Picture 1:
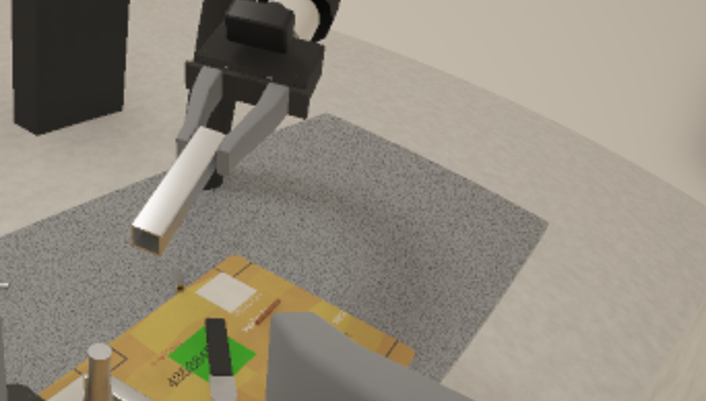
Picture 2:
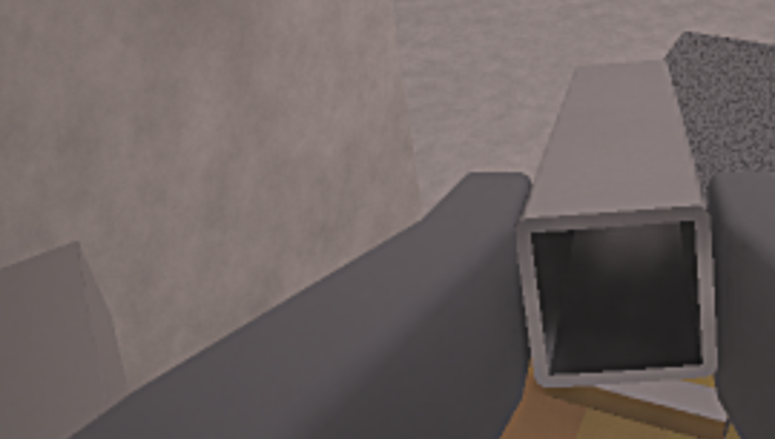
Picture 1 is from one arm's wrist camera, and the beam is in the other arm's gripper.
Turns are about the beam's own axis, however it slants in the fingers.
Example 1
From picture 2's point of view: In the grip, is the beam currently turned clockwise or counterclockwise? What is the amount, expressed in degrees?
counterclockwise, 5°

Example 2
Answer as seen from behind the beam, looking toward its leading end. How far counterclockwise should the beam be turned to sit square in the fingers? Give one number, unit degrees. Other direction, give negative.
-5

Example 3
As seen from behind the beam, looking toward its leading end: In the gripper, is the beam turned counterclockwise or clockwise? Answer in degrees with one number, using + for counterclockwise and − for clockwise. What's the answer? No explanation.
+5
